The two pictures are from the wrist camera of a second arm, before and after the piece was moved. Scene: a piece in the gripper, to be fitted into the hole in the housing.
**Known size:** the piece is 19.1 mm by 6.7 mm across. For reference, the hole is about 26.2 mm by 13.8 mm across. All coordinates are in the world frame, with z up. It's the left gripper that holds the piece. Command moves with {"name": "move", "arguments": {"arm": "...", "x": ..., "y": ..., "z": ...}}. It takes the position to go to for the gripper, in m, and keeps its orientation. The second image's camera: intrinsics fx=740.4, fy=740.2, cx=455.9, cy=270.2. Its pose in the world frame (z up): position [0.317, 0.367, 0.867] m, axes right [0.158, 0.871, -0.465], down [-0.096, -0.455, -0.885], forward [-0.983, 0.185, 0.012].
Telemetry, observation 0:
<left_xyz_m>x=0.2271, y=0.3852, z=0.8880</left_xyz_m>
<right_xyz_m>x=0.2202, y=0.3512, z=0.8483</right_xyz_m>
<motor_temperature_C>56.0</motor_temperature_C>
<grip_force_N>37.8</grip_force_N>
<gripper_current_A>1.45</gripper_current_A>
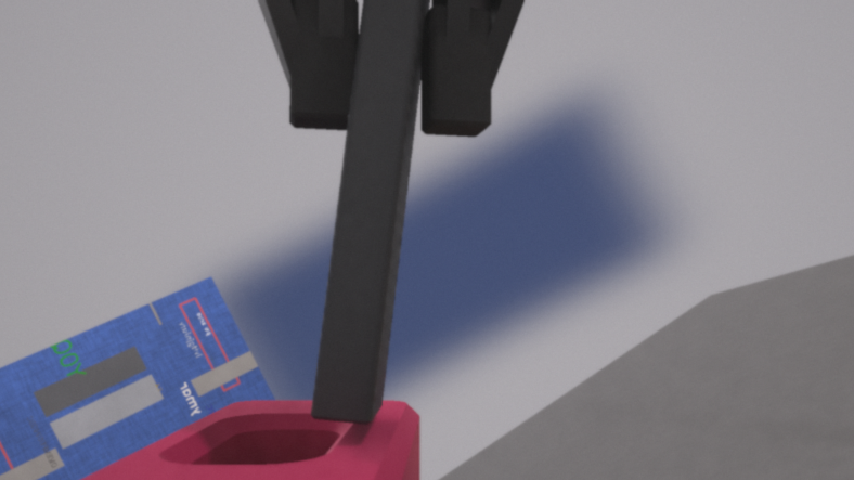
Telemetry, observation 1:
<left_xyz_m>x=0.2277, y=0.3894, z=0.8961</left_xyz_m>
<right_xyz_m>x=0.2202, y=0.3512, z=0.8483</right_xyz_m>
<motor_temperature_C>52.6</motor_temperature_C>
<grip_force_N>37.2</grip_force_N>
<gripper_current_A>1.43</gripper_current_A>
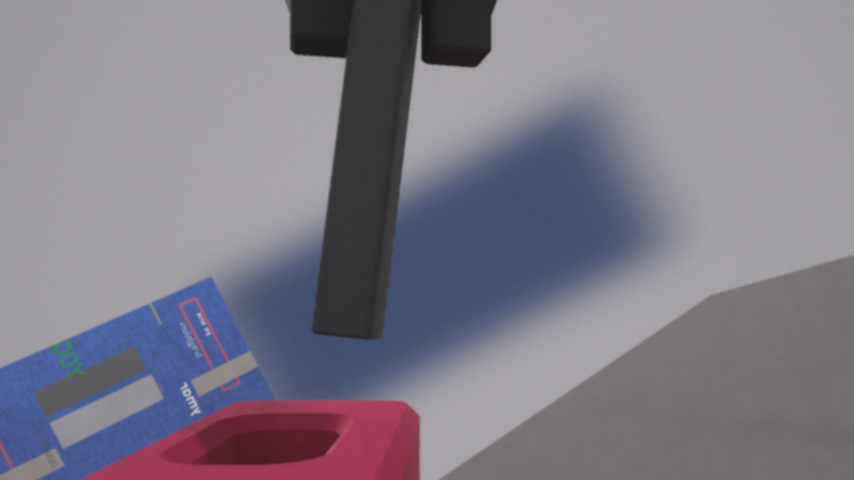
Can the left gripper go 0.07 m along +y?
{"name": "move", "arguments": {"arm": "left", "x": 0.2277, "y": 0.4594, "z": 0.8961}}
